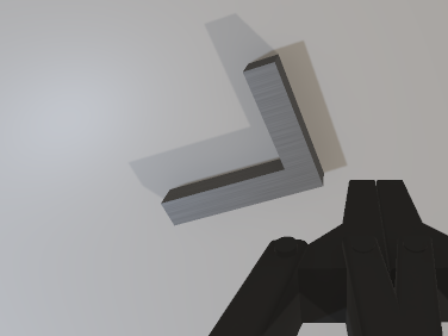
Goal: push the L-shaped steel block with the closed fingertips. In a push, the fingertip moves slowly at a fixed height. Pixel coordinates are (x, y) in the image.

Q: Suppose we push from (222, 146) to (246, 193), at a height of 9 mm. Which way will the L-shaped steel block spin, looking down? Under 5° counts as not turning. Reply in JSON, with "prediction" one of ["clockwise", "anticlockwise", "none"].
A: {"prediction": "anticlockwise"}
